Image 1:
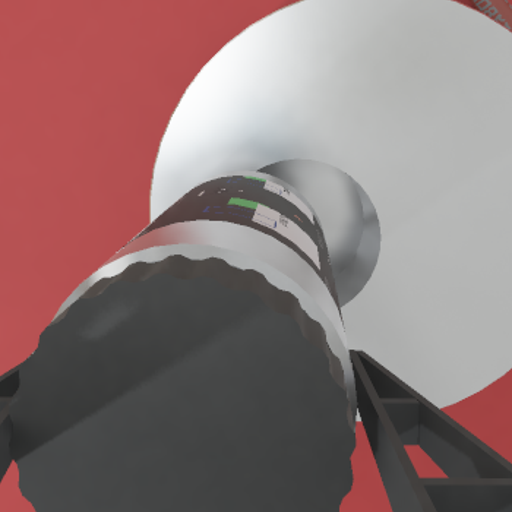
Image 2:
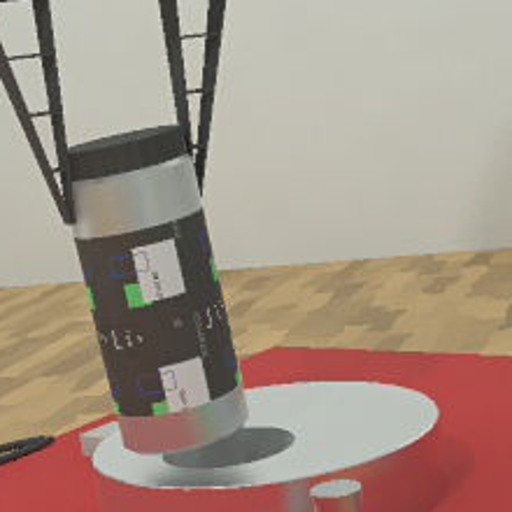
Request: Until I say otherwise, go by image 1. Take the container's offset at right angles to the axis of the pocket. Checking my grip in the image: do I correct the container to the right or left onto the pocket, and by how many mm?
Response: Right, 19.8 mm
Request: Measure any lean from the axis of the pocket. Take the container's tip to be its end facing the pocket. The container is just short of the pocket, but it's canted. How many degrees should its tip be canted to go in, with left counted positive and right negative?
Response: +5°
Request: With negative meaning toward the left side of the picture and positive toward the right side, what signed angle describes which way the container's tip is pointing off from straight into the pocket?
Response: +5°
